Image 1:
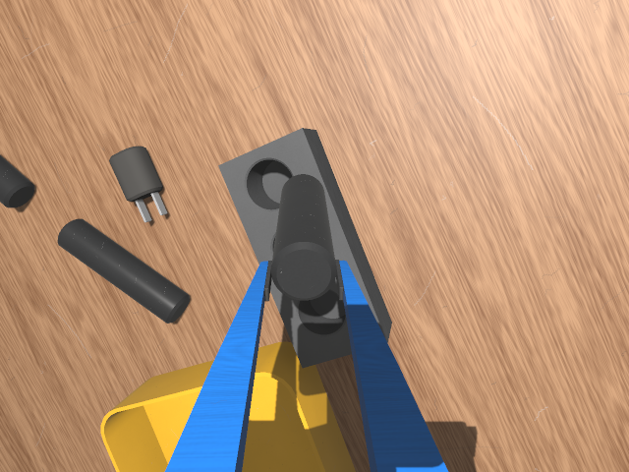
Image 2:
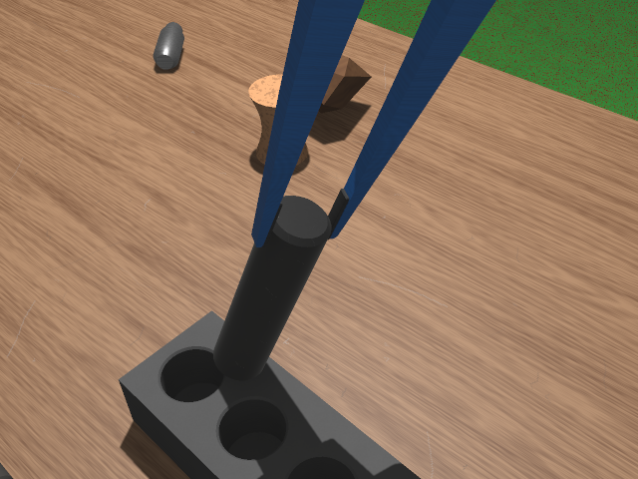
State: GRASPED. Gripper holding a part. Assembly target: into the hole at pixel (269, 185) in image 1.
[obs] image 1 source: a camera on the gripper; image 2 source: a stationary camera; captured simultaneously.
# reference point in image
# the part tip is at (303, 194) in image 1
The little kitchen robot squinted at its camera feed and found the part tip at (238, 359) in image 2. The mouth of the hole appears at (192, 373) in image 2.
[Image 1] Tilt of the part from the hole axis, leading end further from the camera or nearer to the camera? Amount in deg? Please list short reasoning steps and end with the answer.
Leading end at (303, 194)
50 mm back along its center line: (303, 228)
If it were straight, that would be at (273, 205)
The difference has a component of 20.0 px nearer to the camera
At about 2.19 px/mm, that's 20.0 / 2.19 = 9.1 mm
Its tail end leans asin(9.1 / 50) = 10° that way, so its leading end points further from the camera
=> further, 10°

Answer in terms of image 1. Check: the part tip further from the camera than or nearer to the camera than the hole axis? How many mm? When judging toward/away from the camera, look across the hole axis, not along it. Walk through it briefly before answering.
Image 1: leading end at (303, 194), hole at (269, 185)
Image 2: leading end at (238, 359), hole at (192, 373)
Let g be the gap along the axis, d the offset away from image 1's camera, and s the offset downward in image 1
s ≈ 10.1 mm
In image 1 it looks -16.1 mm out along the axis: 0.33 g + 0.94 d - 0.05 s = -16.1
In image 2 it looks 0.9 mm out along the axis: 0.59 g - 0.33 d - 0.74 s = 0.9
Solving: g = 4.1 mm, d = -18.0 mm
=> nearer, 18.0 mm

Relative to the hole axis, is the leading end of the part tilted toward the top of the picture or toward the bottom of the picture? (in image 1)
up
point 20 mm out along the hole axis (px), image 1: (256, 188)
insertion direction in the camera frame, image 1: [0.23, -0.18, 0.96]
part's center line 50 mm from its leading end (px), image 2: (267, 292)
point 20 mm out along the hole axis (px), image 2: (185, 345)
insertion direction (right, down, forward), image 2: [0.00, 0.72, 0.69]
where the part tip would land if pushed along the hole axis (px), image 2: (239, 364)
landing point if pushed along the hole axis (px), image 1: (305, 193)

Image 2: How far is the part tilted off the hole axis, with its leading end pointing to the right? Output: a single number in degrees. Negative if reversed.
-16

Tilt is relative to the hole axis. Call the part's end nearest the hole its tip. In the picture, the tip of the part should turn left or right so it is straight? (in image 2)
right
